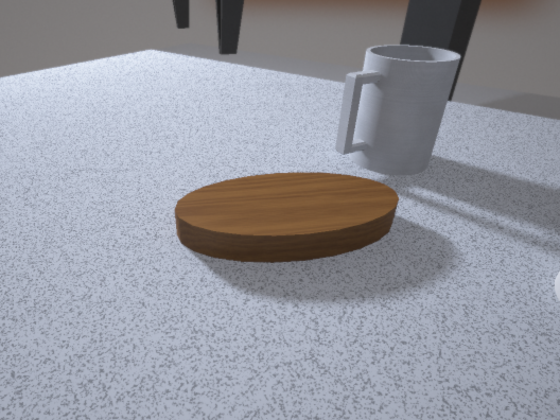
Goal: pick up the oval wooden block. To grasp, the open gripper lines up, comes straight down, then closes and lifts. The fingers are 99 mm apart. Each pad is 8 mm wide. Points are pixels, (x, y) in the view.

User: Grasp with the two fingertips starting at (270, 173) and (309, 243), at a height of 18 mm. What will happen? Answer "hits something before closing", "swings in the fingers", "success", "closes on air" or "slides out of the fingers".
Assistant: success
